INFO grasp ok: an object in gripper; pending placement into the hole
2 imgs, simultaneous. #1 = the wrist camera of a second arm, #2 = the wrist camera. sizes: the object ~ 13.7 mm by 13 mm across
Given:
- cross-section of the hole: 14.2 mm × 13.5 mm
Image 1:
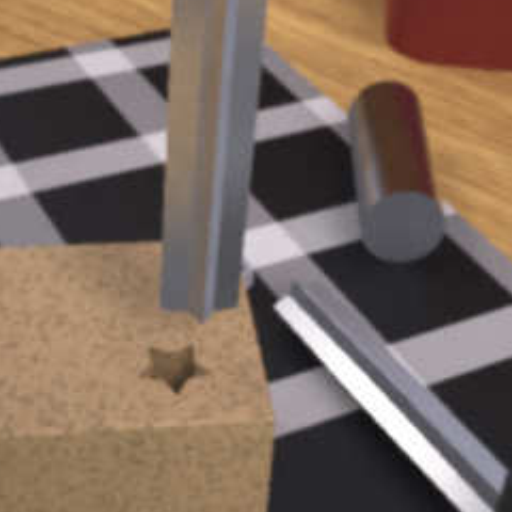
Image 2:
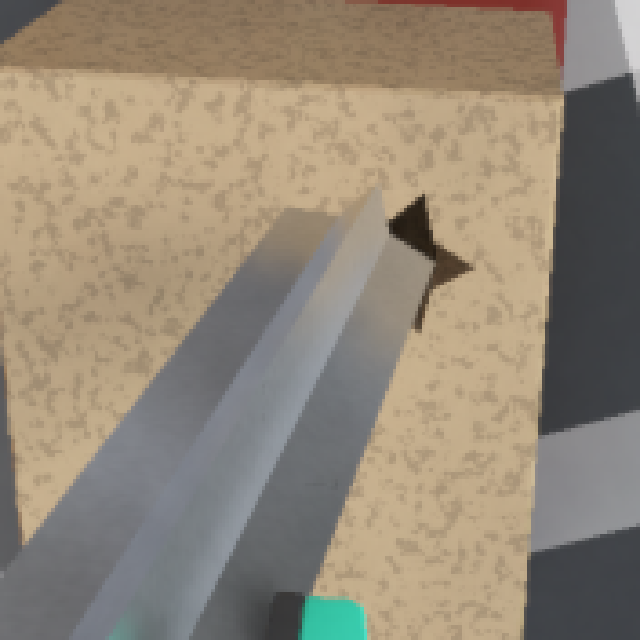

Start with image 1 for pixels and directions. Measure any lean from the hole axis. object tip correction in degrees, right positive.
2
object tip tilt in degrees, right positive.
-2
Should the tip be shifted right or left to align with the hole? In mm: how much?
left, 4 mm
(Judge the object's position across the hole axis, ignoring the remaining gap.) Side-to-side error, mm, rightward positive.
4 mm
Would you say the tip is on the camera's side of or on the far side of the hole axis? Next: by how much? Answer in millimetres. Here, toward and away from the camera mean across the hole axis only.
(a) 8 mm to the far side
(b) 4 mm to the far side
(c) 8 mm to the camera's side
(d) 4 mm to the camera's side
b
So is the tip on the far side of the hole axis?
yes
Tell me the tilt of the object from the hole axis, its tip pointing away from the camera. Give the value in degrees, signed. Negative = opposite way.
-4
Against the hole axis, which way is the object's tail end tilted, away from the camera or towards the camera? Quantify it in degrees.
away, 4°
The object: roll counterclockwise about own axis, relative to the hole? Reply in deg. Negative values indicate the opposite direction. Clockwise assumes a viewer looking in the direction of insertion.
+1
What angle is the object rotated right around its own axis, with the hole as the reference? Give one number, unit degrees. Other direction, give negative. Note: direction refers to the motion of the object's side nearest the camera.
+1
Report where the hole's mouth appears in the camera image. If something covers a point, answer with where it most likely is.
[173, 367]
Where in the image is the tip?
[197, 303]
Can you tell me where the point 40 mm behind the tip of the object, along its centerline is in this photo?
[212, 83]
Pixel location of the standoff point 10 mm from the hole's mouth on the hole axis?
[174, 324]
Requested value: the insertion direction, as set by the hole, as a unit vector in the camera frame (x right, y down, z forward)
[-0.05, 0.71, 0.70]
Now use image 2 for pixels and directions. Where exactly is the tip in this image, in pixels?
[353, 257]
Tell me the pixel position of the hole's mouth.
[398, 263]
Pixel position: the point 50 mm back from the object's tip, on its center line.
[226, 489]
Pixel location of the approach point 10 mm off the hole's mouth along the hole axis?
[391, 299]
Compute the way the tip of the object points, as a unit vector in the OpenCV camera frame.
[0.08, -0.44, 0.90]
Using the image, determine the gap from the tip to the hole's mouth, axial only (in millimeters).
12 mm
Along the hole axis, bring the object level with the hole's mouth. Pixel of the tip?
[364, 217]
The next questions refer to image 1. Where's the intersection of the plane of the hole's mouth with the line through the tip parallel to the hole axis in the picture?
[195, 353]
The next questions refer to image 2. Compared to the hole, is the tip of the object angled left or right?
Right.
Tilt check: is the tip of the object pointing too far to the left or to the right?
right
